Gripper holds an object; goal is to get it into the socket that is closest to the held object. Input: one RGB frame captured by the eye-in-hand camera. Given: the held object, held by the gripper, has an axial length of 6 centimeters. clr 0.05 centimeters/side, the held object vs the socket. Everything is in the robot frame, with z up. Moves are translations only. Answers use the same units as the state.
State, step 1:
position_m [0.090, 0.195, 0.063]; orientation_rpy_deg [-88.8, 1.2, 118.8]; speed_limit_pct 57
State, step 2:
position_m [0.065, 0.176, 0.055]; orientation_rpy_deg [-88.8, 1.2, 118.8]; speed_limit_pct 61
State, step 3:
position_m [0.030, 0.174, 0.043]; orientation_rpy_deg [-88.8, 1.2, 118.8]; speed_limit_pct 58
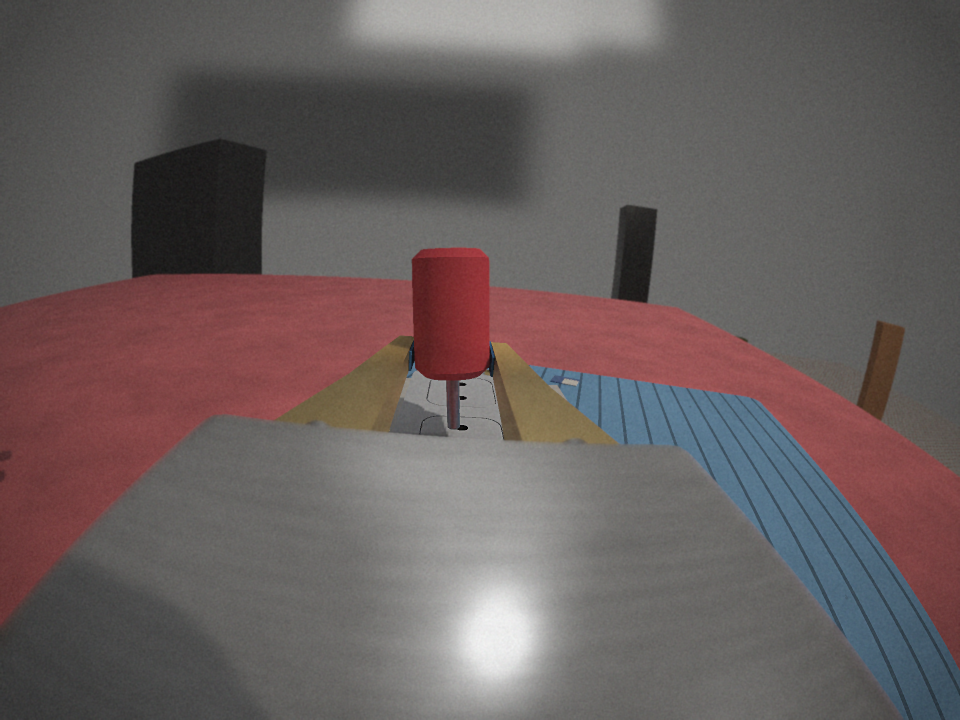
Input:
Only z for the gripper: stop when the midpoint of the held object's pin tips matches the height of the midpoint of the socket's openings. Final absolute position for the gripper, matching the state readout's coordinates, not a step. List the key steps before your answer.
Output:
Now at [0.030, 0.174, 0.043]
Move by [0.000, 0.000, -0.009]
x: 0.030 + 0.000 = 0.030
y: 0.174 + 0.000 = 0.174
z: 0.043 - 0.009 = 0.034
=> [0.030, 0.174, 0.034]
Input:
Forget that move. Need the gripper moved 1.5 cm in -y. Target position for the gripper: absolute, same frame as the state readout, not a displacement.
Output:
[0.030, 0.159, 0.043]
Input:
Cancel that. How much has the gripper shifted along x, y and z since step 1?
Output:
[-0.060, -0.021, -0.020]
